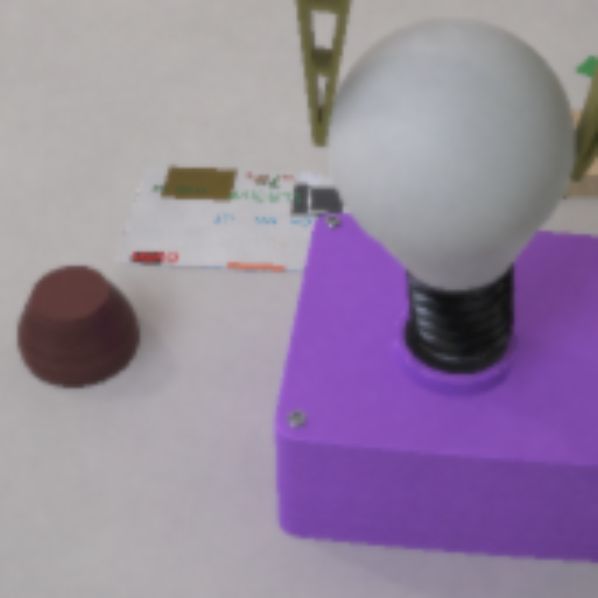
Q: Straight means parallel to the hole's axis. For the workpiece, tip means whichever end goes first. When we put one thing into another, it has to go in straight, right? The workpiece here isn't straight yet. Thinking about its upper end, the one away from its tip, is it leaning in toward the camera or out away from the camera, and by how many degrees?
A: In toward the camera, 2.9 degrees.
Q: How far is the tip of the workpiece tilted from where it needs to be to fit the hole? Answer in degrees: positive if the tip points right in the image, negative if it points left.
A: +7.7°
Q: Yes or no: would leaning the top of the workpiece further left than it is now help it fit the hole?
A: no
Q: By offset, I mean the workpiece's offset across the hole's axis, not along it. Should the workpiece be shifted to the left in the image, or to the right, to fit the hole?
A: It should be shifted to the left.
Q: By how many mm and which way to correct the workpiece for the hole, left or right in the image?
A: 1 mm left
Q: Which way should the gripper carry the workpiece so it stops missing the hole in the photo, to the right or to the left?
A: It should carry it to the left.
